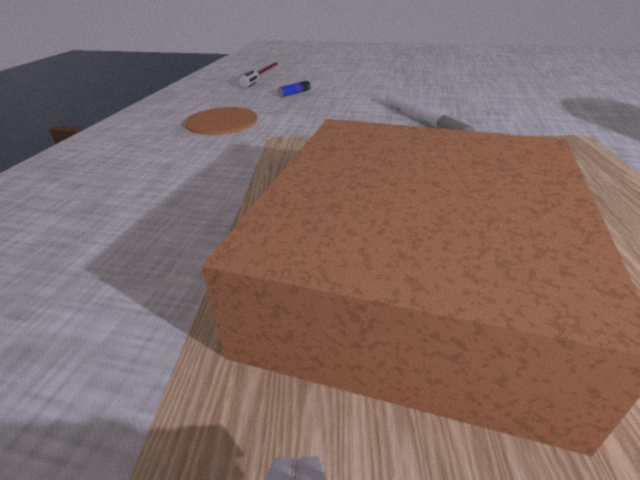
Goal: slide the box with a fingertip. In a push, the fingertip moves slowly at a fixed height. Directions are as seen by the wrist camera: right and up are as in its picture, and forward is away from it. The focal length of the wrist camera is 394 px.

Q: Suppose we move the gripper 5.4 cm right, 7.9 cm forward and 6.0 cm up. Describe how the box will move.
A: It slides along with almost no turn.

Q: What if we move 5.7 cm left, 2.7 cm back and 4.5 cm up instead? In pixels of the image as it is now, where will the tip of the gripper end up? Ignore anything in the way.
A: [83, 364]

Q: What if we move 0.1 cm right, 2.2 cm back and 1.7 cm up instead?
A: [294, 456]
